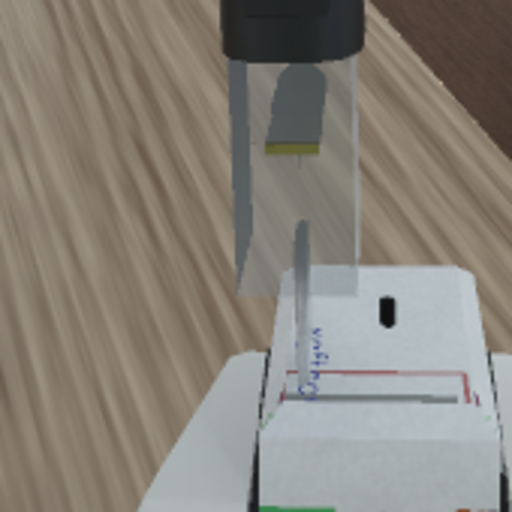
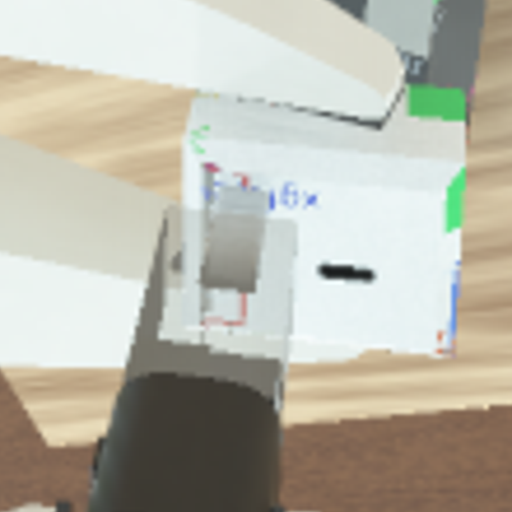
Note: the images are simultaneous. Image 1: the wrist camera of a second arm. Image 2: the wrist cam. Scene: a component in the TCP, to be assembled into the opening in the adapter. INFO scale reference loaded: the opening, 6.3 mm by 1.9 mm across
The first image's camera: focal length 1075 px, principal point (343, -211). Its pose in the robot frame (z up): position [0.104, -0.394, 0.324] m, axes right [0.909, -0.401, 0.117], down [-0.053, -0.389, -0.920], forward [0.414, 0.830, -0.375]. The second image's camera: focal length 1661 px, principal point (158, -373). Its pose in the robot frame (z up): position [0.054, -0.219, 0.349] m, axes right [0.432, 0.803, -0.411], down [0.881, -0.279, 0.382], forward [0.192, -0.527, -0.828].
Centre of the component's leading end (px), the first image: (305, 369)
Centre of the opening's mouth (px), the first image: (387, 311)
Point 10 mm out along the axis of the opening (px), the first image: (387, 230)
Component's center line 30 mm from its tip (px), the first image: (296, 100)
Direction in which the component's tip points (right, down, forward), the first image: [0.03, 0.99, 0.12]
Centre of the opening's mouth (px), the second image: (346, 273)
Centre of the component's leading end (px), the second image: (244, 192)
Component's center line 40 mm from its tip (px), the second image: (191, 476)
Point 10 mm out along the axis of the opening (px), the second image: (341, 337)
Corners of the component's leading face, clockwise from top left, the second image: (218, 184), (270, 190), (270, 200), (217, 194)
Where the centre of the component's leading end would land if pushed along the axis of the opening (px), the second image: (244, 190)
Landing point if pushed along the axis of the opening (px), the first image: (305, 372)

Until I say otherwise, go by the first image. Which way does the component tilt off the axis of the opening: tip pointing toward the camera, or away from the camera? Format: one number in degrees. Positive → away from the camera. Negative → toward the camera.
0

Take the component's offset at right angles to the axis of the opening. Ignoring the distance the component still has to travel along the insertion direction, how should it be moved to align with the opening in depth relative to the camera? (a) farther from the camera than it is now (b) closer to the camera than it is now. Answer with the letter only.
a

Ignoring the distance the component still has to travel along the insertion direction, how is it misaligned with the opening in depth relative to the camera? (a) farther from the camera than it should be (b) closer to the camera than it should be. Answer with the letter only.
b

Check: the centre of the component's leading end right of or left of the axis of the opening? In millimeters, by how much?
Left, 9.2 mm

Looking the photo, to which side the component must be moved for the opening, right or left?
Right

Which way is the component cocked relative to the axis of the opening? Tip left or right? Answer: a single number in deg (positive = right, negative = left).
1
